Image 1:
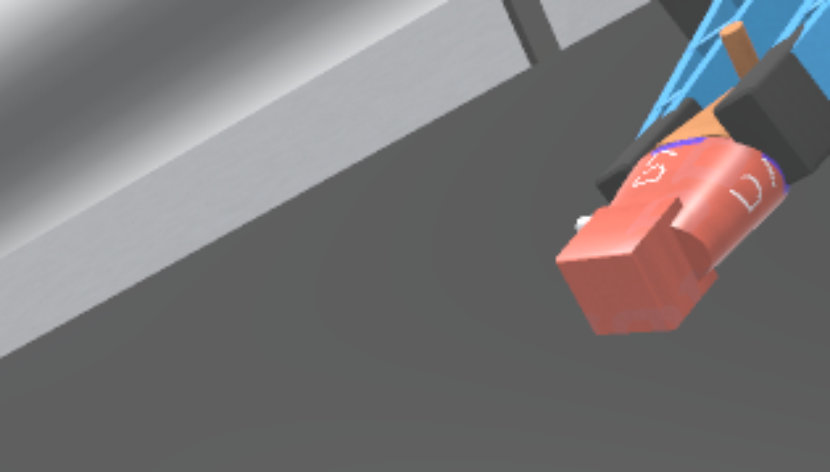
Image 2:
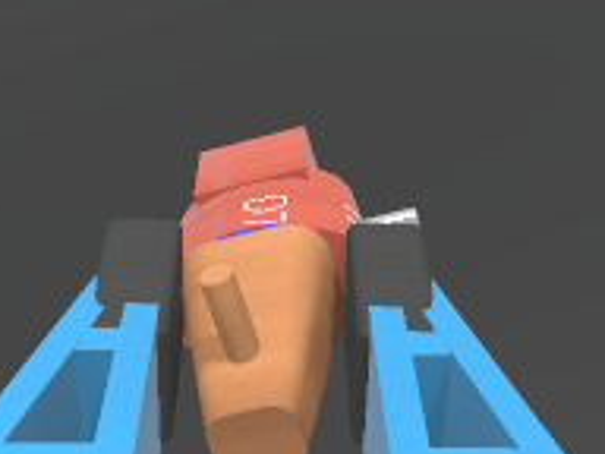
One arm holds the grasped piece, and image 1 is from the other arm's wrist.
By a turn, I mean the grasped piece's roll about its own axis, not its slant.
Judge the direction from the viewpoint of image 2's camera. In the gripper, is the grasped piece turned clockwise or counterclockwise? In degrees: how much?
counterclockwise, 17°
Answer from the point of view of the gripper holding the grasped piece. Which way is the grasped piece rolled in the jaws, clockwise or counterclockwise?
counterclockwise
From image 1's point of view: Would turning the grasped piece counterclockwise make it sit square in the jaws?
yes
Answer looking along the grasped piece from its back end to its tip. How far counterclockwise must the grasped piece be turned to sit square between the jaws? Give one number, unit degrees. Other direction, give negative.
-17
